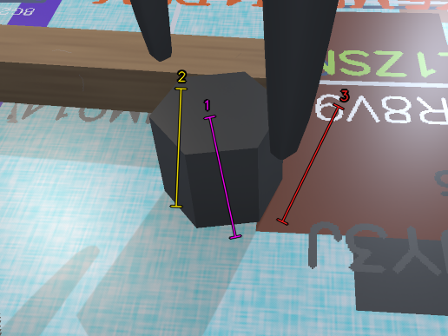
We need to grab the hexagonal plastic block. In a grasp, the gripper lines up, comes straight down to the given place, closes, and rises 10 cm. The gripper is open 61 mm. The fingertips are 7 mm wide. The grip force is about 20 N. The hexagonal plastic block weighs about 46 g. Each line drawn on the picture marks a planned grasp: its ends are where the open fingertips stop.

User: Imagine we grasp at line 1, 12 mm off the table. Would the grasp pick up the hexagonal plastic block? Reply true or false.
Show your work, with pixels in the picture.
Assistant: Open fingertips: (209, 117) and (235, 236)
Way in: clear.
The fingers overlap it by 26 mm from their tips.
Width at the pads: 39 mm
Once gripped, the pads press on it head-on.
Weight: about 46 g
Center of mass: (220, 150), 1 mm horizontally from the middle of where it's gripped
The pads can hold that.
Answer: true
